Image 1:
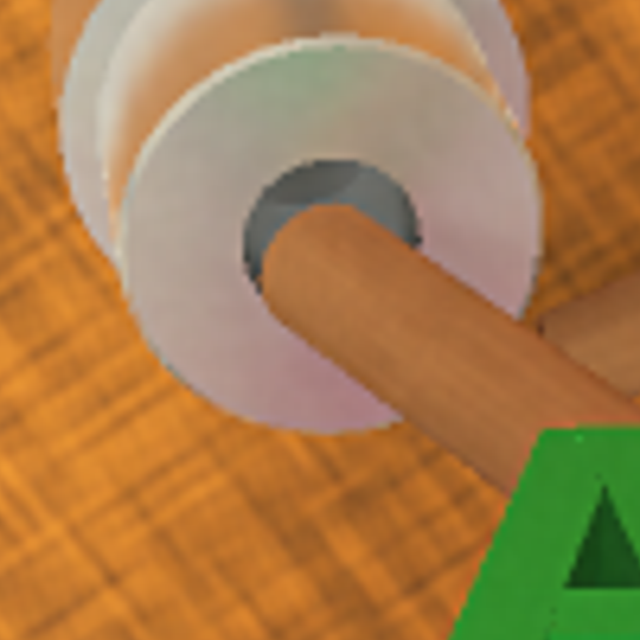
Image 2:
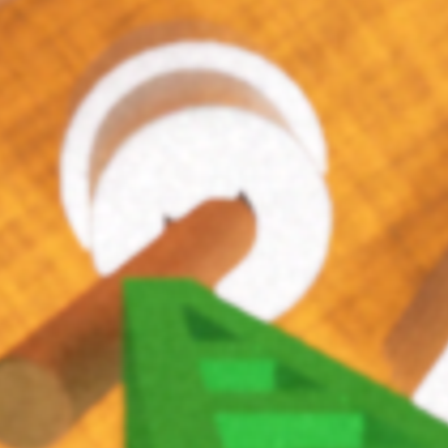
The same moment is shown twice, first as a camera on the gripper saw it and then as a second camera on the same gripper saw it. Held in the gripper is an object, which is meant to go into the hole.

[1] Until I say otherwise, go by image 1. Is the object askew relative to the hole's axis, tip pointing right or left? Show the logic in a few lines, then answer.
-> Tip at [318, 265]
10 mm back along its center line: [423, 342]
If it were straight, that would be at [342, 345]
The difference has a component of 78.9 px right
At about 22.03 px/mm, that's 78.9 / 22.03 = 3.6 mm
Its tail end leans asin(3.6 / 10) = 21° that way, so its tip points left
So: Left

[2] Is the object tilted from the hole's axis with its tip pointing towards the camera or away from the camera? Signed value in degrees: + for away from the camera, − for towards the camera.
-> -8
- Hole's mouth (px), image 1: [331, 242]
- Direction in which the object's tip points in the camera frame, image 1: [-0.38, -0.35, 0.86]
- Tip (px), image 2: [222, 230]
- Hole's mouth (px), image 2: [209, 225]
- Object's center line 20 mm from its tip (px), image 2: [144, 298]
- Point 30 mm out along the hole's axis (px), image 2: [248, 347]
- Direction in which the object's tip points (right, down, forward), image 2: [0.41, -0.29, 0.87]
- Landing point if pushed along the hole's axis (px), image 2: [220, 222]
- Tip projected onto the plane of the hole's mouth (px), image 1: [312, 247]

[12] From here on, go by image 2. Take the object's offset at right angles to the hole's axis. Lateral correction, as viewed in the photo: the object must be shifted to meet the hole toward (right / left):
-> Left

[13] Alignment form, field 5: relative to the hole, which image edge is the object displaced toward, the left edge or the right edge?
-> Right edge

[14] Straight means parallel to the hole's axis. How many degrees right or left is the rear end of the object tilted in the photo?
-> 21° left.
